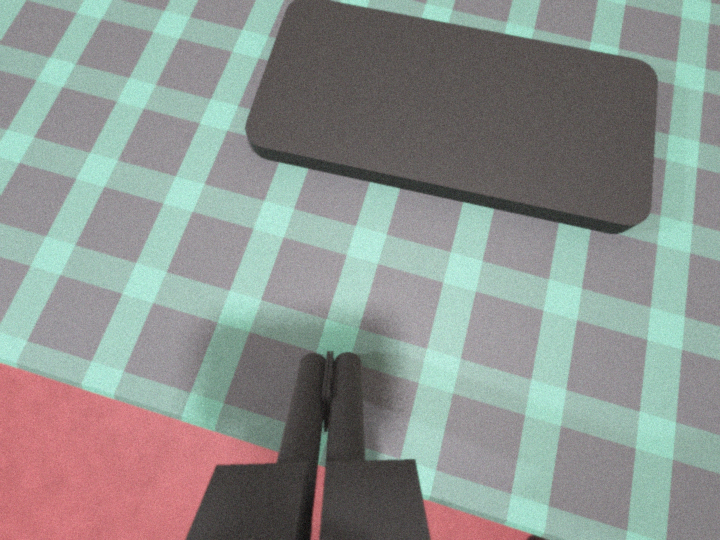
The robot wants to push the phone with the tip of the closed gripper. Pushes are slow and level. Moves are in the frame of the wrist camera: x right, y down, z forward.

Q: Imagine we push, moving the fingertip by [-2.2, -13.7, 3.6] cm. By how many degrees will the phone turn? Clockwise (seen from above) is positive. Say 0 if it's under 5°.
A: 32

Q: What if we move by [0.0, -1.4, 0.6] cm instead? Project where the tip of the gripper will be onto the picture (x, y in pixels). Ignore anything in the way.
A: [332, 326]

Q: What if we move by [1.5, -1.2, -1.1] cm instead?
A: [372, 338]

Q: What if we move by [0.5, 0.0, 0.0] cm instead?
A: [344, 366]

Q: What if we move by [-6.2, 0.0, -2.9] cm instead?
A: [106, 391]
